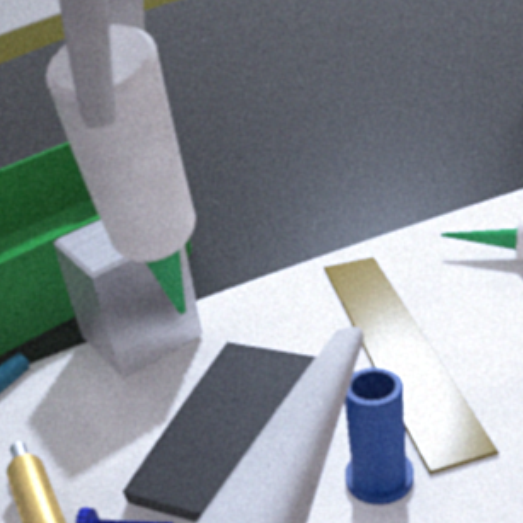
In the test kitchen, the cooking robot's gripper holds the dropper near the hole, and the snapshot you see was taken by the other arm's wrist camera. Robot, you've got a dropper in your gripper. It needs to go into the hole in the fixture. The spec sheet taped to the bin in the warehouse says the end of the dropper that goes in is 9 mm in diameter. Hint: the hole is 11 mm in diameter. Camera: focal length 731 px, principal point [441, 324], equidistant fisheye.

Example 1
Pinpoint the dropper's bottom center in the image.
[182, 310]

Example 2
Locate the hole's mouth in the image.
[373, 385]

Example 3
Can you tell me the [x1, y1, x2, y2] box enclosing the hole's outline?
[350, 370, 395, 400]

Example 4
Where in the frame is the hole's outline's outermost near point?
[377, 400]

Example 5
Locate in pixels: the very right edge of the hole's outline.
[395, 381]

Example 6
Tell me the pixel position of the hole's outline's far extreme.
[368, 371]

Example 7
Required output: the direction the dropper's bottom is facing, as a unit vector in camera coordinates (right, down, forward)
[-0.12, 0.47, 0.87]

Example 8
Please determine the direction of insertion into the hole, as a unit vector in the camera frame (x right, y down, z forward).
[-0.01, 0.81, 0.59]

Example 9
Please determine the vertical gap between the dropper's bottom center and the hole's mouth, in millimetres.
30.1

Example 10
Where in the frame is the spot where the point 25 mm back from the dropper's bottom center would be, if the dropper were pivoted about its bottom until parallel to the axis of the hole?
[159, 204]

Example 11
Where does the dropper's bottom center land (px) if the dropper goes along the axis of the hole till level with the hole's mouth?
[208, 415]

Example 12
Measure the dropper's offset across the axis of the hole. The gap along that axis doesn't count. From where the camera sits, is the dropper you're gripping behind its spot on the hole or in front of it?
In front

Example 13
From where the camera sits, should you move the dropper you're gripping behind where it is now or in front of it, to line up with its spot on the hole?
Behind

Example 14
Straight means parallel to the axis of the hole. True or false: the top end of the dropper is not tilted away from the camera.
True

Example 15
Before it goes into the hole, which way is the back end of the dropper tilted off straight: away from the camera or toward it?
The back end is tilted 26.0° toward the camera.
